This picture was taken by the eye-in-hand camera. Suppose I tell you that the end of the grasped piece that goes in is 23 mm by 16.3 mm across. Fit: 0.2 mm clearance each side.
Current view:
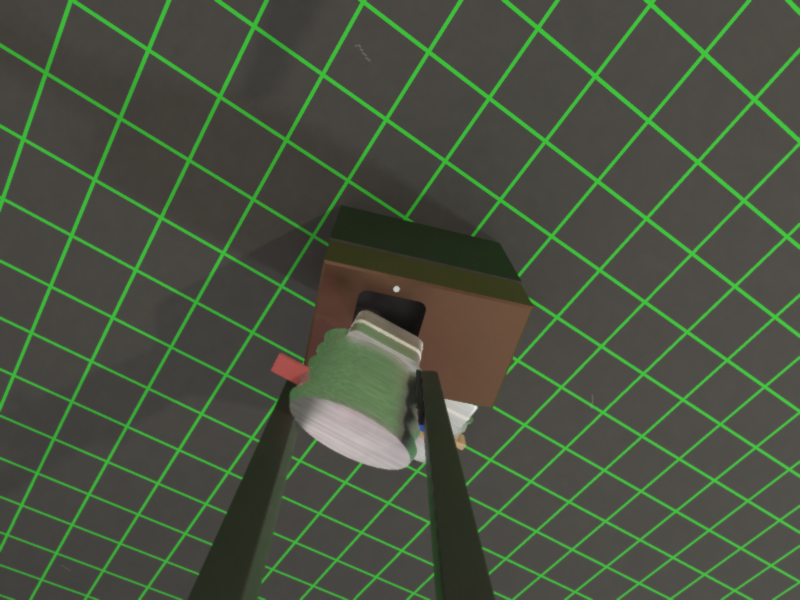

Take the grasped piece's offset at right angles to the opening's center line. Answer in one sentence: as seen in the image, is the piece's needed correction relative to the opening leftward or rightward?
Its needed correction is rightward.

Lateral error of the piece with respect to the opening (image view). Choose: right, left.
Left

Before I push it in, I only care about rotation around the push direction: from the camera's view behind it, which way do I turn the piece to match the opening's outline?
Counterclockwise

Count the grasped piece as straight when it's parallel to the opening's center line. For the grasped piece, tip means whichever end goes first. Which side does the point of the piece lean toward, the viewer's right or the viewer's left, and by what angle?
The viewer's right, 8.8°

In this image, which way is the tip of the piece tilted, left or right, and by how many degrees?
Right, 8.8 degrees

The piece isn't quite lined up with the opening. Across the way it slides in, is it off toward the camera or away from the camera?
away

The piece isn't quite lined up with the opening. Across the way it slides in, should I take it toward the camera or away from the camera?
toward

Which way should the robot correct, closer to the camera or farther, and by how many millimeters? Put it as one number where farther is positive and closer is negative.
-2.3 mm

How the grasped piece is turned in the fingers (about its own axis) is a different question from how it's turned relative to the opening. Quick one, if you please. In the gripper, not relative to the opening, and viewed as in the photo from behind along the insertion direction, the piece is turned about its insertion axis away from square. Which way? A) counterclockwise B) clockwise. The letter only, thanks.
B

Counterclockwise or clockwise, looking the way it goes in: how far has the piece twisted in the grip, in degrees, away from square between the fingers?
clockwise, 26.1 degrees

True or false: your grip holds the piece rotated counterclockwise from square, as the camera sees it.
False

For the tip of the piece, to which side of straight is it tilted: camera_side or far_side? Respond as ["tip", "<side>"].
["tip", "far_side"]

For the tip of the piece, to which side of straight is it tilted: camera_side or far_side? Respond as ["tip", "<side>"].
["tip", "far_side"]

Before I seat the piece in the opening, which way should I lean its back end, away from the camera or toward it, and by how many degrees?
Away from the camera, by 1.9 degrees.
